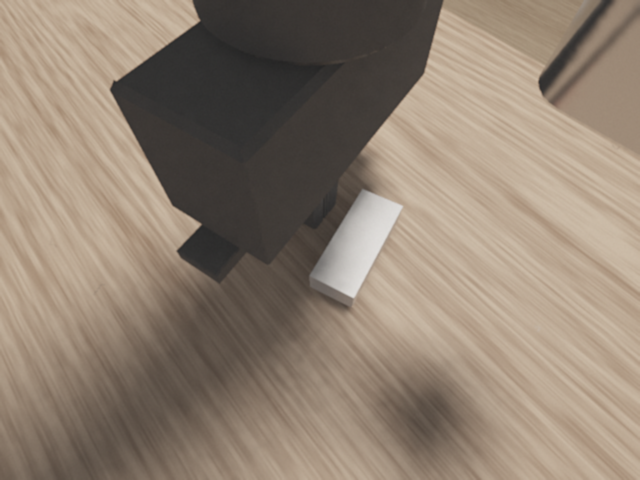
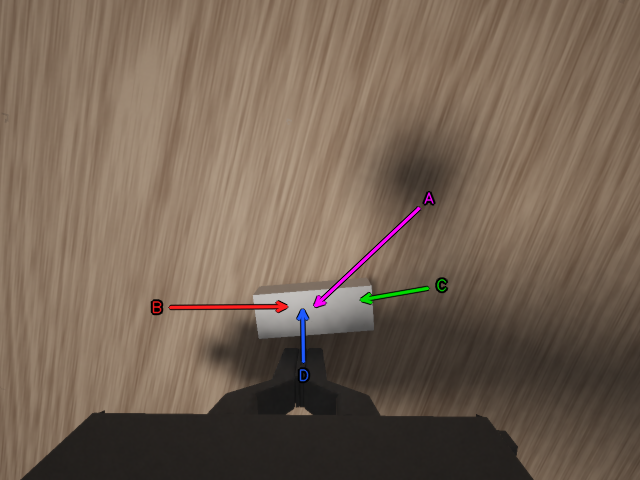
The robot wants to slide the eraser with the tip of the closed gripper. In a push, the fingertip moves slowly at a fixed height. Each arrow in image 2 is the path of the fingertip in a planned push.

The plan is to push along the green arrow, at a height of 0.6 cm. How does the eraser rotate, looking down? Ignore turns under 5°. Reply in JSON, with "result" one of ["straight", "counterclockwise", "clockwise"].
{"result": "straight"}
